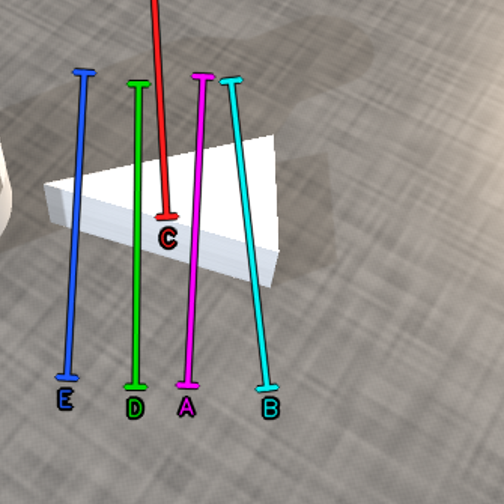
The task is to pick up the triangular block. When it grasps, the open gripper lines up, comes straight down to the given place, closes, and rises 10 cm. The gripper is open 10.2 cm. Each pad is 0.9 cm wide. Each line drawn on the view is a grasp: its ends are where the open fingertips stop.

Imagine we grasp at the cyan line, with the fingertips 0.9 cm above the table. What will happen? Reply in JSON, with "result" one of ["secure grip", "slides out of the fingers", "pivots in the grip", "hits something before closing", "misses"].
{"result": "secure grip"}
